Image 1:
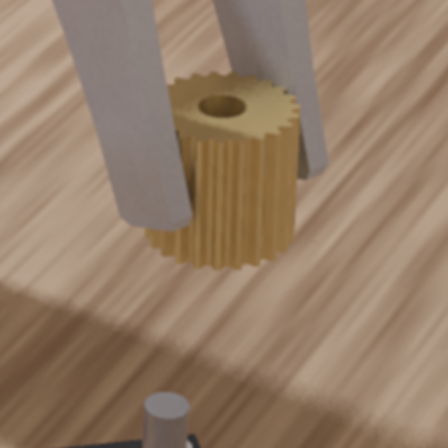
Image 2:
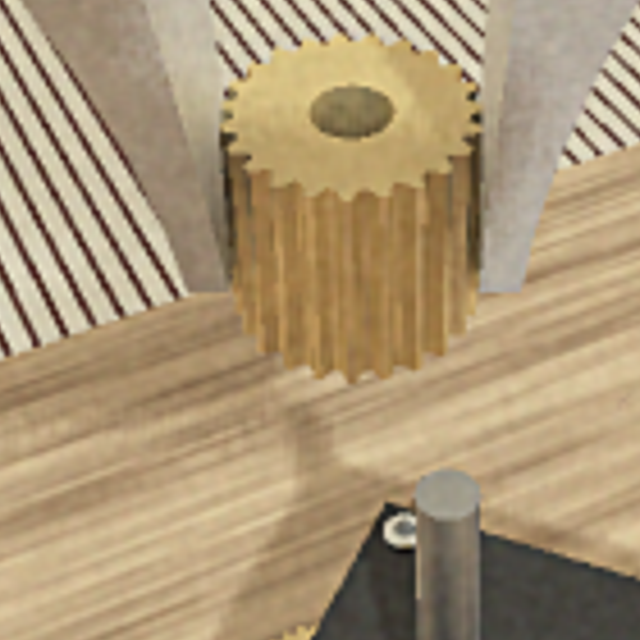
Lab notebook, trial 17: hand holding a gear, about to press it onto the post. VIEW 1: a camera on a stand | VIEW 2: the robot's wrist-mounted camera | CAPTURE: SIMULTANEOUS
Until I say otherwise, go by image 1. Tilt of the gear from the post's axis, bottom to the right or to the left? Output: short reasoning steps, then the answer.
Bottom at [219, 231]
20 mm back along its center line: [222, 121]
If it were straight, that would be at [227, 122]
The difference has a component of 5.4 px to the left
At about 6.54 px/mm, that's 5.4 / 6.54 = 0.8 mm
Its top leans asin(0.8 / 20) = 2° that way, so its bottom points to the right
Final answer: Right

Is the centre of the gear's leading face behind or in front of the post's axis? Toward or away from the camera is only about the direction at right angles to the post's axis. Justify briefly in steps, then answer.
Image 1: bottom at [219, 231], post at [167, 405]
Image 2: bottom at [356, 293], post at [447, 494]
Let g be the gap along the axis, d the offset away from image 1's camera, and s the offset to the right in image 1
s ≈ 6.3 mm
In image 1 it looks 28.0 mm out along the axis: 0.81 g + 0.59 d - 0.01 s = 28.0
In image 2 it looks 19.3 mm out along the axis: 0.66 g - 0.58 d + 0.48 s = 19.3
Solving: g = 30.1 mm, d = 6.2 mm
Final answer: Behind

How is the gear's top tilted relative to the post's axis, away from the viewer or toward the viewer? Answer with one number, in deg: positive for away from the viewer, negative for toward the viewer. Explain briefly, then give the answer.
If it were straight, the gear would be seen about 58° from end-on
It's seen about 59° from end-on
Its top leans 59 - 58 = 1° away from the viewer, so its bottom points toward the viewer
Final answer: 1
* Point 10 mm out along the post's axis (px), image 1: [170, 354]
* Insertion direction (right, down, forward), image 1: [0.01, 0.86, 0.50]
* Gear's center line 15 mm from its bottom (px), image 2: [353, 176]
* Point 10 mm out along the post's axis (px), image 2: [447, 430]
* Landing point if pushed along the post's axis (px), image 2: [367, 499]
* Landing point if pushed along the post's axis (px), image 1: [207, 386]
